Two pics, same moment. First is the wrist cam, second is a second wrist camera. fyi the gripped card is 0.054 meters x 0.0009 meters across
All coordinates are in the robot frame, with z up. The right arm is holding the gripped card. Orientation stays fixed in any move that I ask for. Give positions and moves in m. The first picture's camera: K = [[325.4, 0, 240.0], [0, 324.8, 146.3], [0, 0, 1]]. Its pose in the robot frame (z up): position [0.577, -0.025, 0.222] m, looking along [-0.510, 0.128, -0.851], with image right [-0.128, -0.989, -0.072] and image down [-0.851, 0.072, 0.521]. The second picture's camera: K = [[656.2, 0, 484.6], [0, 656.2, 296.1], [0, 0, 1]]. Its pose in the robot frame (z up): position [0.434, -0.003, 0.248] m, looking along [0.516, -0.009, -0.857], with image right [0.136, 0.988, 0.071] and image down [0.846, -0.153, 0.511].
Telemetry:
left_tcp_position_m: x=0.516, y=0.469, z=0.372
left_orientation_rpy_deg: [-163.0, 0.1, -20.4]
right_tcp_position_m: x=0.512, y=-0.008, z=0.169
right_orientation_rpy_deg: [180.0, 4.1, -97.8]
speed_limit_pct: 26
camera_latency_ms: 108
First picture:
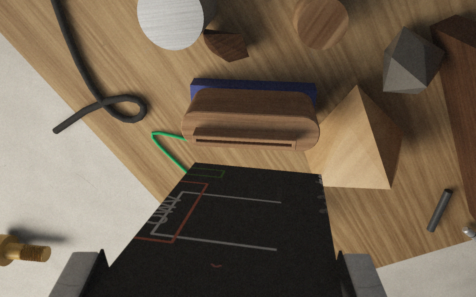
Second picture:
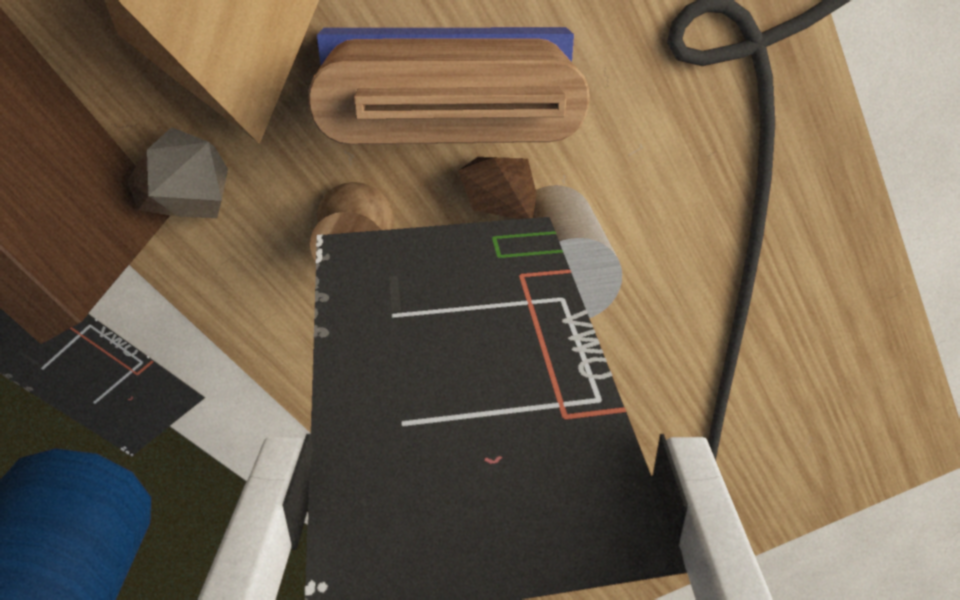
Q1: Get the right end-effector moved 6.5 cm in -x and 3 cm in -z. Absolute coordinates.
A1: x=0.447, y=-0.008, z=0.139

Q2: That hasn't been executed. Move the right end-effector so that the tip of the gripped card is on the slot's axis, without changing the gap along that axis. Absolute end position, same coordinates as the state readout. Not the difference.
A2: x=0.498, y=0.002, z=0.169
